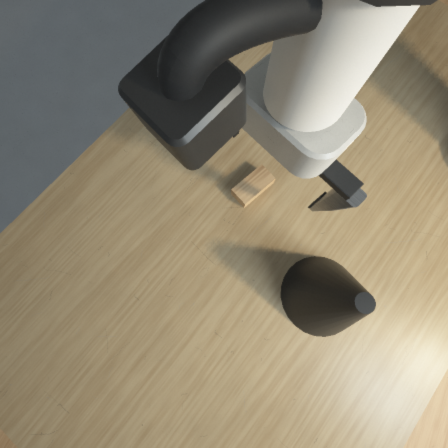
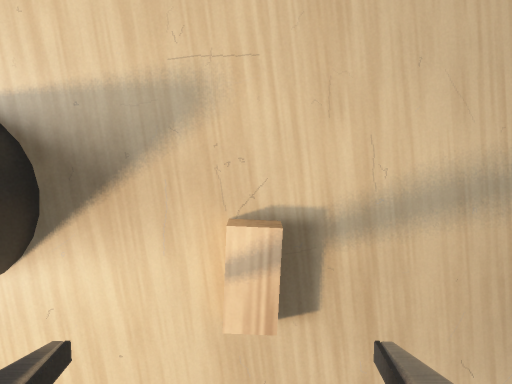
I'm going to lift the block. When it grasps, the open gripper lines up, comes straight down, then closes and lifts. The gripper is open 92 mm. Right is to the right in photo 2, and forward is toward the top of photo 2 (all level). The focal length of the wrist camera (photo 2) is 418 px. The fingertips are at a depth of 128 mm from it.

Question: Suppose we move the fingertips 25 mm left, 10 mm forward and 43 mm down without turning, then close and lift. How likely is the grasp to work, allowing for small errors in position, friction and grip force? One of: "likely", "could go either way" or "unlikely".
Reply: could go either way
